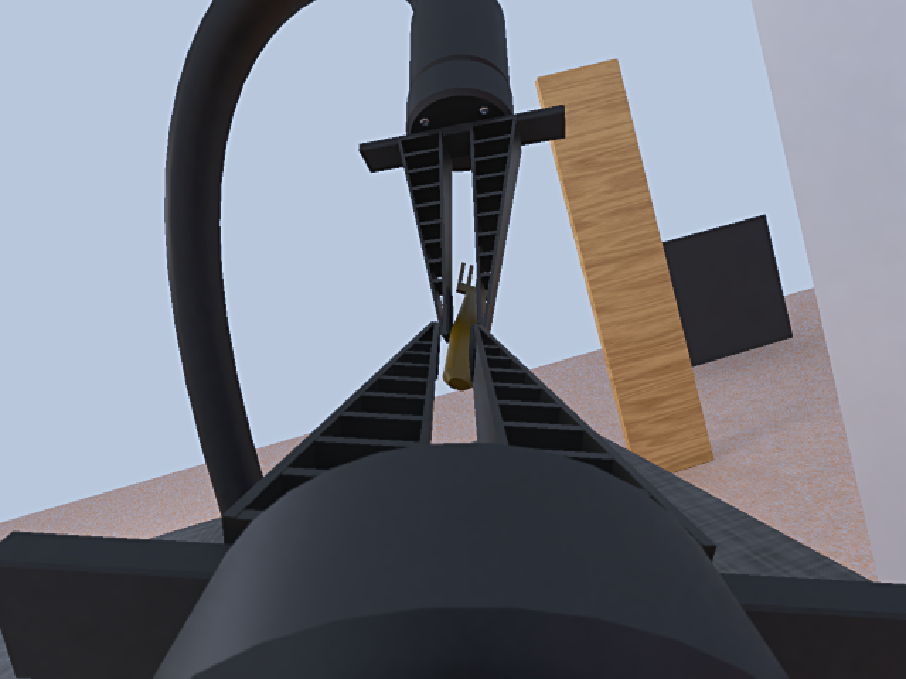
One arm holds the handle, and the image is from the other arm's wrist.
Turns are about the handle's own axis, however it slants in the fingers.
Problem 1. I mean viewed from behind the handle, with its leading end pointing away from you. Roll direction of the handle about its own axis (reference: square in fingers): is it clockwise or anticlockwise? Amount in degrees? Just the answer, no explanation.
26° anticlockwise
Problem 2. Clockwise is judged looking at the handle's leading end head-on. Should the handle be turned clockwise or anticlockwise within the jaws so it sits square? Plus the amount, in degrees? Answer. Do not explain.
26° anticlockwise
